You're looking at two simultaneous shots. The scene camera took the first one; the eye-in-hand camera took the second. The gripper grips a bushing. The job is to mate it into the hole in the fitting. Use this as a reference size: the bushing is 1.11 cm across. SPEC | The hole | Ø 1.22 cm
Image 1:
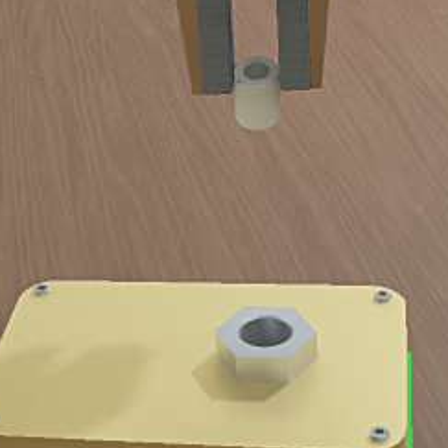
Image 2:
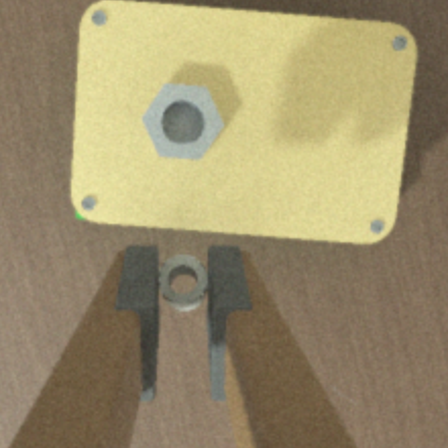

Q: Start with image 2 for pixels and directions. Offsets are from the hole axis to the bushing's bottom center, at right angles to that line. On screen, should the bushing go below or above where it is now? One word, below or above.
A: above
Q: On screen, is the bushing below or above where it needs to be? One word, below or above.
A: below
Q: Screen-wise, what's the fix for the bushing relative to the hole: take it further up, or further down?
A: Take it further up on the screen.
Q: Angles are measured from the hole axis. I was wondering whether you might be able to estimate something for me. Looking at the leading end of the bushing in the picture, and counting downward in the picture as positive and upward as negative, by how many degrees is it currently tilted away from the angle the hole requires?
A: +18.3°
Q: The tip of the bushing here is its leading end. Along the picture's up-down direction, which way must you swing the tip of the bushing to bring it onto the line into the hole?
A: Upward
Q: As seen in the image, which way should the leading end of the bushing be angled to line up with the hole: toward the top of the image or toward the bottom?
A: top
